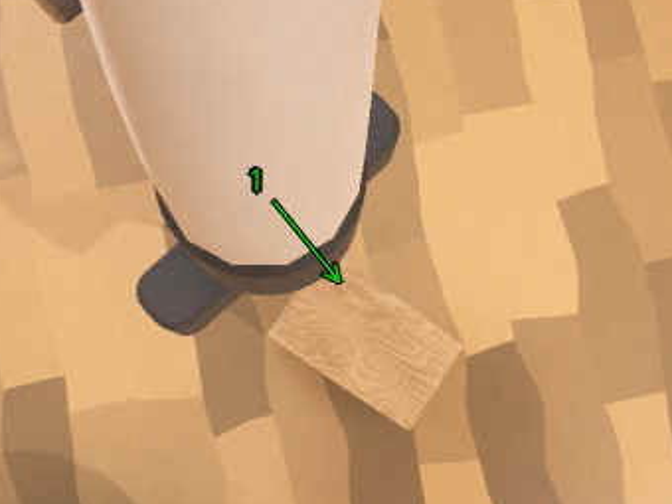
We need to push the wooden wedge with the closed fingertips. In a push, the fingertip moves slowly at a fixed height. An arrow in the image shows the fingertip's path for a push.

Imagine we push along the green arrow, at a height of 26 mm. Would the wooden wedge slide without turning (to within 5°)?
No
